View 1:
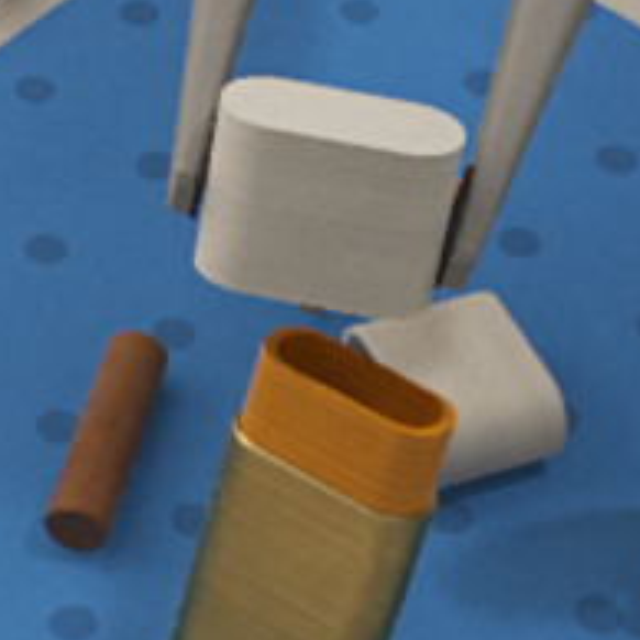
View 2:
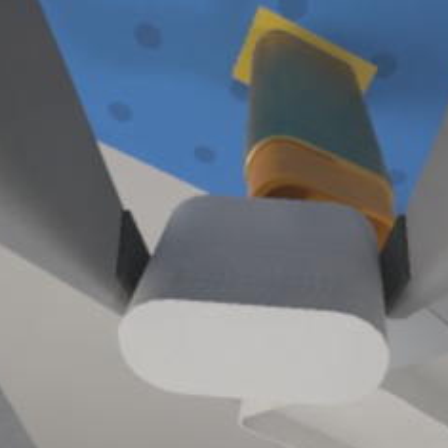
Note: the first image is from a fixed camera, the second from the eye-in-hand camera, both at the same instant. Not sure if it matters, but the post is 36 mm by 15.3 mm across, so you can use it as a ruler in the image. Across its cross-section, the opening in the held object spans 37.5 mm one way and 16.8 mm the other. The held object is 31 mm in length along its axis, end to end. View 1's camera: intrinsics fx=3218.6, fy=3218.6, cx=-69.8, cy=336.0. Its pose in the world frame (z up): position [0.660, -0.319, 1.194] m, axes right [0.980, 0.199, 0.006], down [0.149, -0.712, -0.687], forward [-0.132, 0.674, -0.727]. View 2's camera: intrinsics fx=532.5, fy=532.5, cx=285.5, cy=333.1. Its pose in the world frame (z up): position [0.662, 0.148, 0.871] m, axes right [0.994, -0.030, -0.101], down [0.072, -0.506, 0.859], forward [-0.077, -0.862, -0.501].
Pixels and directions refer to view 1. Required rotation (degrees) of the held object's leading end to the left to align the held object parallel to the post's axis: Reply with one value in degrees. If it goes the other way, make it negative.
+6
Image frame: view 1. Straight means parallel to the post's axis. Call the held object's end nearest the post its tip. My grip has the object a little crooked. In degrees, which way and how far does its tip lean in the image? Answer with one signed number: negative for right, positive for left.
-6°
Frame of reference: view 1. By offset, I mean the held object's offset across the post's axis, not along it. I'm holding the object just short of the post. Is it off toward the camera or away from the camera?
It's off away from the camera.
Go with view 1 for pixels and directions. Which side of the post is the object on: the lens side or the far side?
the far side
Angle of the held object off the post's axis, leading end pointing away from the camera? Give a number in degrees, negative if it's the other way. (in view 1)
-2
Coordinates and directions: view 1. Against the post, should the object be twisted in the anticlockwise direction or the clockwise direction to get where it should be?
clockwise
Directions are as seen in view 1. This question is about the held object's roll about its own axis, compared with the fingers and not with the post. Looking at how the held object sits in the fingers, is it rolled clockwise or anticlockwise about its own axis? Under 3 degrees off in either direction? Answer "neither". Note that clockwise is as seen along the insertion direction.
neither
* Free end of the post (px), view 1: (359, 379)
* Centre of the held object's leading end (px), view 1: (312, 279)
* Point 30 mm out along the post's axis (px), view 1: (406, 231)
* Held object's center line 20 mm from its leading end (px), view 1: (331, 174)
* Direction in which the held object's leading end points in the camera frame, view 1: [-0.10, 0.86, 0.49]
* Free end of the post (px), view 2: (327, 228)
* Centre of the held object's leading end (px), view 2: (271, 244)
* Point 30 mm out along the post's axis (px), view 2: (340, 322)
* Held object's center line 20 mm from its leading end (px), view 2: (260, 310)
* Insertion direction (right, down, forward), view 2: [-0.02, -0.70, 0.71]
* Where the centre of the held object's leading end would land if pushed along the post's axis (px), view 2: (271, 207)
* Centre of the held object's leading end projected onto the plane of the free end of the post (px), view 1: (293, 344)
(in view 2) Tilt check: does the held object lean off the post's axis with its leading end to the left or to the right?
Right
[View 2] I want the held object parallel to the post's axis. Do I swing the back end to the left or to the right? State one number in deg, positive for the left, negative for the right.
-5
